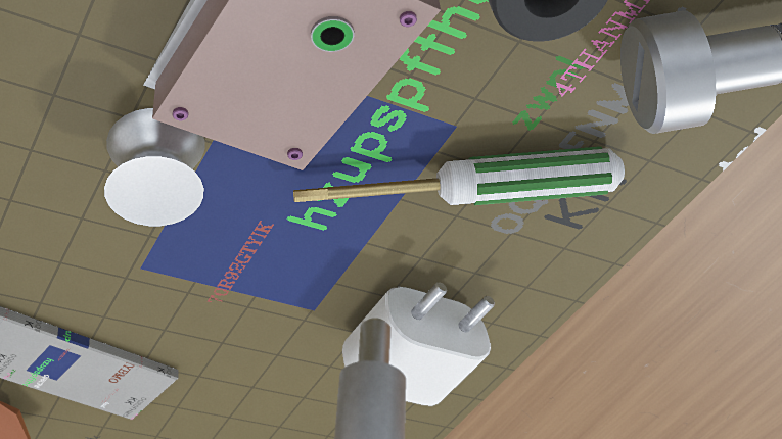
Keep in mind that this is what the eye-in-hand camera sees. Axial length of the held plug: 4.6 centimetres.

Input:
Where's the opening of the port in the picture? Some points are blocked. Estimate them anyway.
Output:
[332, 35]
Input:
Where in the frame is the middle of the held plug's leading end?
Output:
[376, 323]
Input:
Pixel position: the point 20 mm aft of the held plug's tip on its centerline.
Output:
[370, 426]
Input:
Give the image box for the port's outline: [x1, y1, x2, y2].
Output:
[320, 26, 344, 45]
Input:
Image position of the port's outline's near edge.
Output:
[331, 26]
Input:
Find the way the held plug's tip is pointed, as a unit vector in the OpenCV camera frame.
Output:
[0.10, -0.73, 0.68]
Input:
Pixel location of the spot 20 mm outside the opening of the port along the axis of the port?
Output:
[337, 96]
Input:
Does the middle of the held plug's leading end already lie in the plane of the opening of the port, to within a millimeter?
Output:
no
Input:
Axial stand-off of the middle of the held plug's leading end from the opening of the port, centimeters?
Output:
7.95 cm
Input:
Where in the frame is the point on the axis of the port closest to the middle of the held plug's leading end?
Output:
[355, 329]
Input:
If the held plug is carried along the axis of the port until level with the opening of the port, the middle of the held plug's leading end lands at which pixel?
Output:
[347, 30]
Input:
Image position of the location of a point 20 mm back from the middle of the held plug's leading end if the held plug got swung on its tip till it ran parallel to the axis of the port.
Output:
[386, 428]
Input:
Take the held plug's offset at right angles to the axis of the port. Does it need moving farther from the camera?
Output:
Yes.
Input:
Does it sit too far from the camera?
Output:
No.
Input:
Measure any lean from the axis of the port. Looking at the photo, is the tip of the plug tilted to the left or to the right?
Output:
To the right.
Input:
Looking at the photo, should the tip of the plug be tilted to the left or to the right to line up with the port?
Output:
To the left.
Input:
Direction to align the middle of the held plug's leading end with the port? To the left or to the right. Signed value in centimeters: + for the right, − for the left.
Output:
-0.37
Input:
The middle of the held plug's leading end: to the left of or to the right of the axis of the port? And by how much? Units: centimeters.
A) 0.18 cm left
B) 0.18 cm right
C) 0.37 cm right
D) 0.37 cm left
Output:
C
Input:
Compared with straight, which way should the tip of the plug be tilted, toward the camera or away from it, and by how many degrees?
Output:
Toward the camera, 2°
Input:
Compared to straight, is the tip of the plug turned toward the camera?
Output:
No
